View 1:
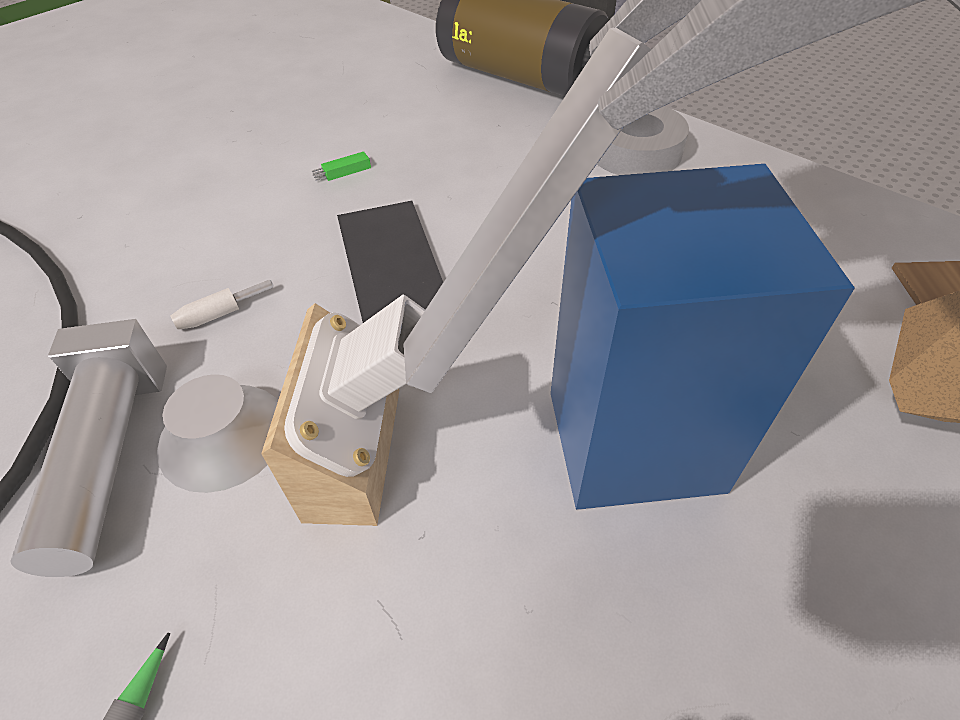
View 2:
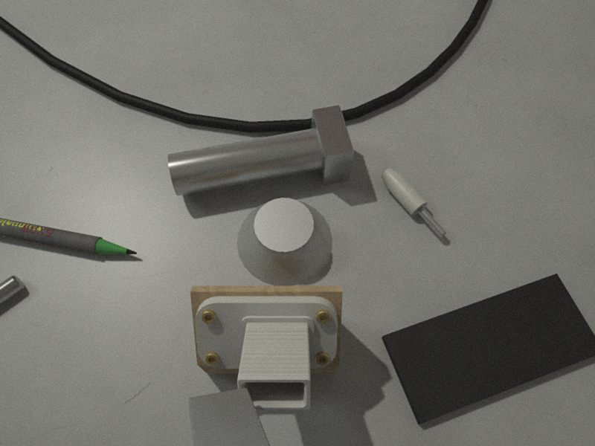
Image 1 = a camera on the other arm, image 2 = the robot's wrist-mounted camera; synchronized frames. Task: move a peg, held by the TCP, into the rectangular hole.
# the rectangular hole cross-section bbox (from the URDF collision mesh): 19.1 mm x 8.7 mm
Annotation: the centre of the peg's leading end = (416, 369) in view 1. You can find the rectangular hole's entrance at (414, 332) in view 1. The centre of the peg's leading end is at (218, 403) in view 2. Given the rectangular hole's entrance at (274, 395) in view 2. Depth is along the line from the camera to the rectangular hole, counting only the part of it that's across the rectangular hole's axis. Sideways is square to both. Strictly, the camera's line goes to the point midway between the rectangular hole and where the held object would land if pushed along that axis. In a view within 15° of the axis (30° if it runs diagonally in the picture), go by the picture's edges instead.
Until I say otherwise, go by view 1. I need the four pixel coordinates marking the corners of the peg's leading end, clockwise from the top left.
(404, 346), (424, 355), (428, 393), (406, 385)
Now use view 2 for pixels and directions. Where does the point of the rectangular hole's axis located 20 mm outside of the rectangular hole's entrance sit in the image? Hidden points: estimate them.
(271, 445)
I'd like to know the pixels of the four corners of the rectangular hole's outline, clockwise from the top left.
(243, 384), (304, 384), (303, 405), (244, 405)
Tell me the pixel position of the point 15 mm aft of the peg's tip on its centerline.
(225, 429)
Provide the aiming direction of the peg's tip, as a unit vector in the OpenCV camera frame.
[-0.28, -0.15, 0.95]
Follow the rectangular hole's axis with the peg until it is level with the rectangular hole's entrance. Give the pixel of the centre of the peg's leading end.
(220, 393)
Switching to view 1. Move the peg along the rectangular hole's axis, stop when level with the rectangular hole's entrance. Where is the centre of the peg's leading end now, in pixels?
(405, 375)
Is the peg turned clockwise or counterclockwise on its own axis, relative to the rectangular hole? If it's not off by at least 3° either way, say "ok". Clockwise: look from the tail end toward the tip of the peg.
ok
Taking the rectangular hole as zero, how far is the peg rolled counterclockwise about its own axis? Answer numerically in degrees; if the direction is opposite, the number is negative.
0
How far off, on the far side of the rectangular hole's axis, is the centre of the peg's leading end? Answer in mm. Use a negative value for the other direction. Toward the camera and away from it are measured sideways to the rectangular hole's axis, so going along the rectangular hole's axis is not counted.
-14
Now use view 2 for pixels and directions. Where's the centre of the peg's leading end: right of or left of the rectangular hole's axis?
left
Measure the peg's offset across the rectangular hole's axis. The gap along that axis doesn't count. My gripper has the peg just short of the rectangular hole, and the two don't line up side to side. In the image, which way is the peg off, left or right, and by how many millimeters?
Left, 17 mm
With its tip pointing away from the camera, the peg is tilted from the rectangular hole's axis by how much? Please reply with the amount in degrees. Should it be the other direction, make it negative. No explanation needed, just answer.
16
